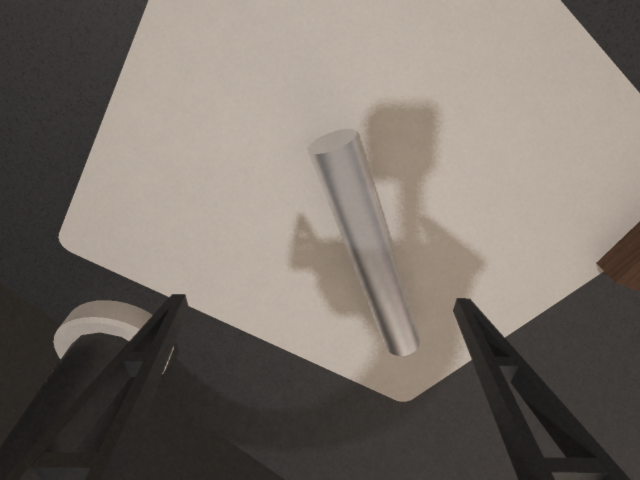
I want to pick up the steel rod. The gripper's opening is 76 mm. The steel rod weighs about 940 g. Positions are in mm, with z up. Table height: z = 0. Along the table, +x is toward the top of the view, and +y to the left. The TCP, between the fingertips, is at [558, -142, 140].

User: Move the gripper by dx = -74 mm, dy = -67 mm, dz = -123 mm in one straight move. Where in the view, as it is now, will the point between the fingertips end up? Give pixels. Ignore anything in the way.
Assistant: [420, 253]

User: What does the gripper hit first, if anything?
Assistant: The steel rod
